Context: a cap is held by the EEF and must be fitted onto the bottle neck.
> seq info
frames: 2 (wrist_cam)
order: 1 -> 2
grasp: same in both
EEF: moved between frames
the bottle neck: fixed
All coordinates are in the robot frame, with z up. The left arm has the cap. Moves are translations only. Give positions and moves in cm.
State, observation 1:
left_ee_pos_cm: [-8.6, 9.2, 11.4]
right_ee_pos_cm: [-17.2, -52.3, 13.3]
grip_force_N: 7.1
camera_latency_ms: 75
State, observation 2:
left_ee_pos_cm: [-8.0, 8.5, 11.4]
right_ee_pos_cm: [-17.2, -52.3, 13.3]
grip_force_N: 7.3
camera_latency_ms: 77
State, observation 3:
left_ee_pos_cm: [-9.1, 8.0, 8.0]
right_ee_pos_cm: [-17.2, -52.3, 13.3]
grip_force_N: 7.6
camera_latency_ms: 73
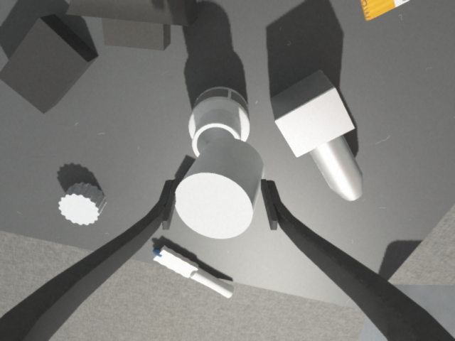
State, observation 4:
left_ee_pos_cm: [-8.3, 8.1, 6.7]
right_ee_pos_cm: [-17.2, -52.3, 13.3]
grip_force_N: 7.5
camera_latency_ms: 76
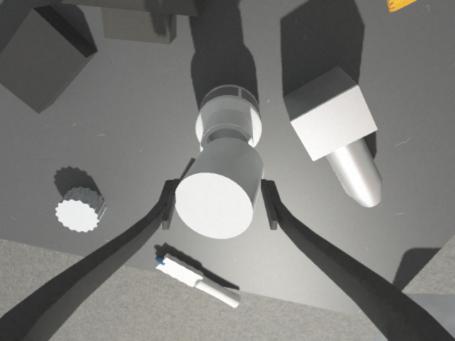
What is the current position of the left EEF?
[-8.3, 8.1, 6.7]
